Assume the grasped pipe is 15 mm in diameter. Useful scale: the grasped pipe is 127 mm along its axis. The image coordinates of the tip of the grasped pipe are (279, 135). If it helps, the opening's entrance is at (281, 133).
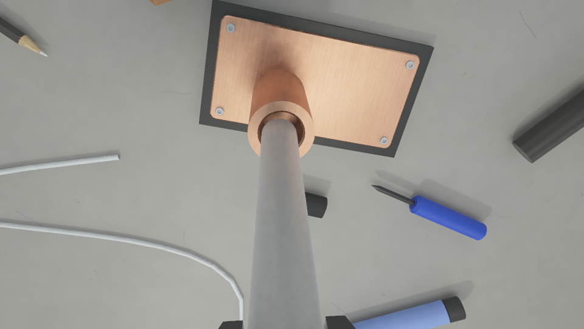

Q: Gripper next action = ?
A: It's lined up and straight, so slide it straight in.
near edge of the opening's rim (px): (280, 112)
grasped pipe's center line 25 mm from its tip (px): (280, 161)
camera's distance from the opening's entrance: 16.5 cm
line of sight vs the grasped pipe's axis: 23°
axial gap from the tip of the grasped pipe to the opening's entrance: 0.2 mm
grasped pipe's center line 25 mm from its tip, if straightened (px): (280, 161)
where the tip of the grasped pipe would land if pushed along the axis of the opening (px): (279, 134)
